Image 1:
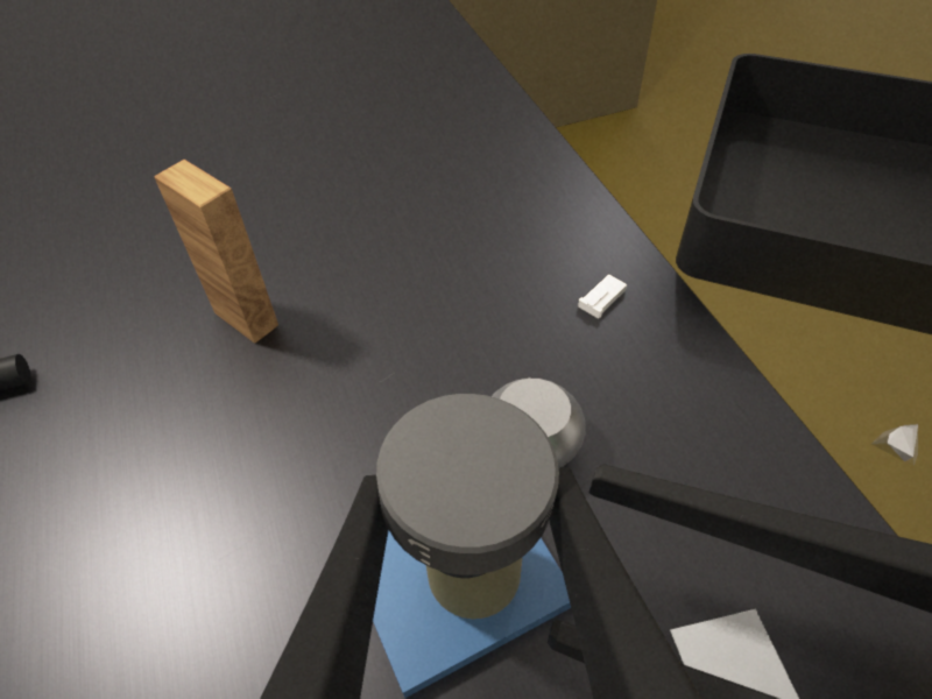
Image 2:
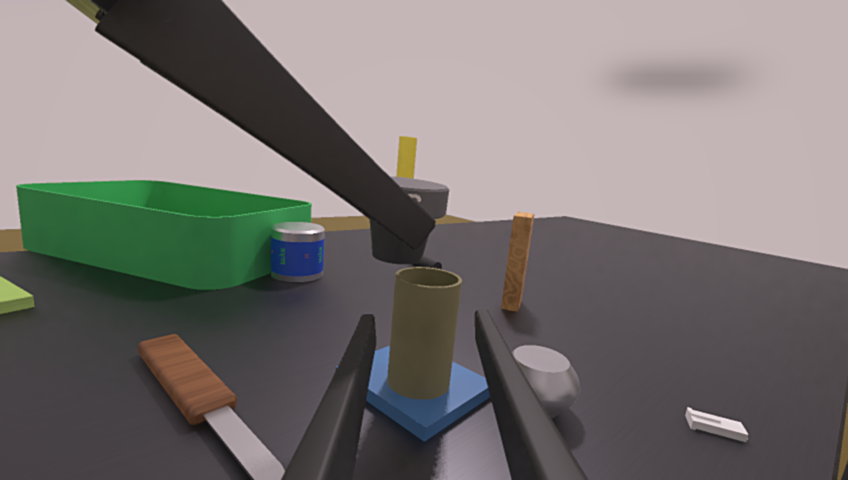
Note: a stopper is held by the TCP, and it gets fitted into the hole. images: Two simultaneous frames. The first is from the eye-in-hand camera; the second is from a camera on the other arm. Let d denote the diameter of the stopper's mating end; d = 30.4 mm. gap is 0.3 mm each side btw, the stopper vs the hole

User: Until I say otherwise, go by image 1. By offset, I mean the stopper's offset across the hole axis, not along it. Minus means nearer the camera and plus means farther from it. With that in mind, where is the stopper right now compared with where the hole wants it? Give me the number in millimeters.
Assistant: -17.0 mm
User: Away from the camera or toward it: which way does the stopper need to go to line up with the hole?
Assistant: away
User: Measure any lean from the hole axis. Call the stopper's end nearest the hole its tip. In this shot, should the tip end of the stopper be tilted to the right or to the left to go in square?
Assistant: It should be tilted to the right.
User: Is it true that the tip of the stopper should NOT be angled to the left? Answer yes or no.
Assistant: yes
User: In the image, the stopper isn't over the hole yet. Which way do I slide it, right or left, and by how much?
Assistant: Right, 2.6 mm
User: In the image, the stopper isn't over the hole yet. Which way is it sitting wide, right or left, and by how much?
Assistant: Left, 2.6 mm
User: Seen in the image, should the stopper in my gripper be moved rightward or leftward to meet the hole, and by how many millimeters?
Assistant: Rightward, 2.6 mm
